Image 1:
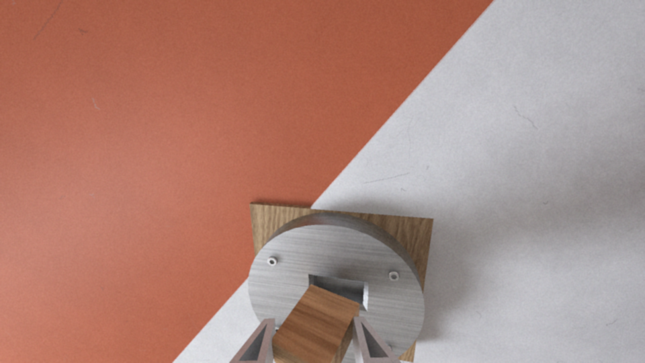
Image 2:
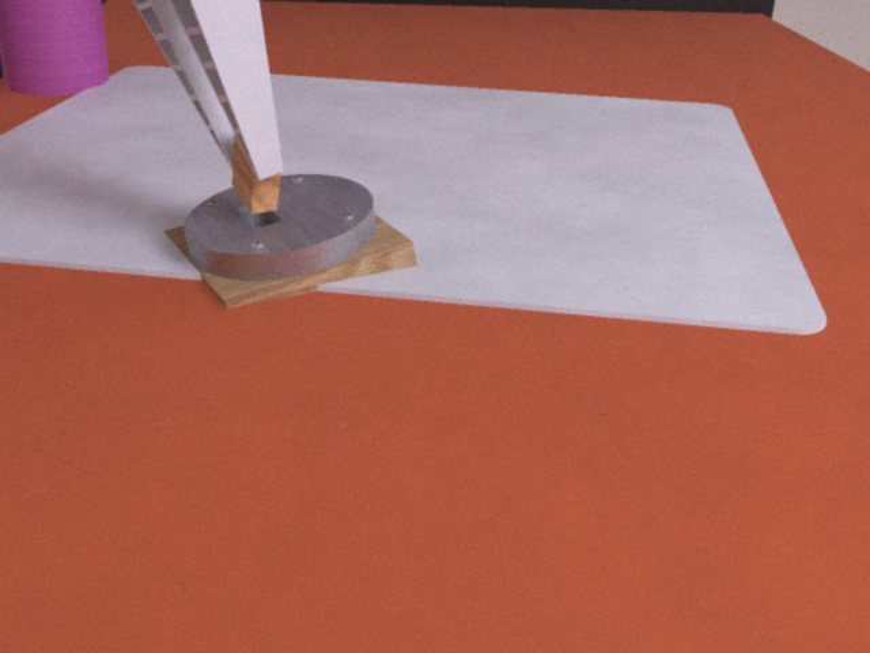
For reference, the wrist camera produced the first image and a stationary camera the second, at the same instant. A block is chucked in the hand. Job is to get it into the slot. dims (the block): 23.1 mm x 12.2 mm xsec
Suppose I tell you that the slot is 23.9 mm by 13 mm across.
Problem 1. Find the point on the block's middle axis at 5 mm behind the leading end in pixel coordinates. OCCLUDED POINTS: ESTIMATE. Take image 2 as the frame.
[254, 188]
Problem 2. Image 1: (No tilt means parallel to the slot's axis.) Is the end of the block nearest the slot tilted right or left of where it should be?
right
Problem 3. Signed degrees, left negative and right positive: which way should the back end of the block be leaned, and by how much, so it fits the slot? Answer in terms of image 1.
+16°
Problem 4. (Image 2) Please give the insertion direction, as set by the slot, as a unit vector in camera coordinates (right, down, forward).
[0.09, 0.86, 0.51]
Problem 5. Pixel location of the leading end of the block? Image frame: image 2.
[254, 197]
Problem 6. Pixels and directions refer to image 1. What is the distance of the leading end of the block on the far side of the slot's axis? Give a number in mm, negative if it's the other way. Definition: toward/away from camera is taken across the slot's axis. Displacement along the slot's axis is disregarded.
-1.7
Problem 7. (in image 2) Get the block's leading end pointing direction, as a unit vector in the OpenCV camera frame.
[-0.18, 0.73, 0.66]
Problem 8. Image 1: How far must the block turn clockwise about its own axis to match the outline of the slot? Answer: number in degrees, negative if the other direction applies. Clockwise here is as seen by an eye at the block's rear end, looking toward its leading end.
0
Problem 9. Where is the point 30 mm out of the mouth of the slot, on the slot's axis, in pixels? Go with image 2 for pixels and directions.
[249, 150]
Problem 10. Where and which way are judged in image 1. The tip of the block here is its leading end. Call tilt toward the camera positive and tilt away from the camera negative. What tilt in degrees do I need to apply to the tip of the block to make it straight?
-11°
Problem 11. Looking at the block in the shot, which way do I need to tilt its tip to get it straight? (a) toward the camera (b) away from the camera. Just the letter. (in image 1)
b
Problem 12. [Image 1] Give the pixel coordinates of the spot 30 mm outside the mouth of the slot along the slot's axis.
[325, 350]
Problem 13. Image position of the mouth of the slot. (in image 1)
[337, 292]
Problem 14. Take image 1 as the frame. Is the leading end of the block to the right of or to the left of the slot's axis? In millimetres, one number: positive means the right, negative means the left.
-0.3
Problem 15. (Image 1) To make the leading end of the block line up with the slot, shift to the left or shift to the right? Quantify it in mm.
Right, 0.3 mm
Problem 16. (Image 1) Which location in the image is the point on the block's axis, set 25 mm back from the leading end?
[304, 354]
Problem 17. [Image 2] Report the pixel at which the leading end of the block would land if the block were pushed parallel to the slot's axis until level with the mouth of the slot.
[257, 214]
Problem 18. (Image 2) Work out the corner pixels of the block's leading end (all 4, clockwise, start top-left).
[233, 185], [256, 181], [275, 210], [251, 214]
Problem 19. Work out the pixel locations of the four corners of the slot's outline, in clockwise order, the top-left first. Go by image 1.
[312, 277], [364, 284], [362, 307], [313, 300]
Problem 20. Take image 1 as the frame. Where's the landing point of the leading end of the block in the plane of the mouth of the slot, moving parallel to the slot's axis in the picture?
[337, 289]
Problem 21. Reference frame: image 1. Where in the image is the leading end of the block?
[334, 302]
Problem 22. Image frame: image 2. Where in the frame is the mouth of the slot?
[261, 213]
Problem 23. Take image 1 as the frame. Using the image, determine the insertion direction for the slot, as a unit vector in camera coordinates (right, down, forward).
[0.20, -0.32, 0.93]
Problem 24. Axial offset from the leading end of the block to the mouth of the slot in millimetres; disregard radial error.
8.2 mm
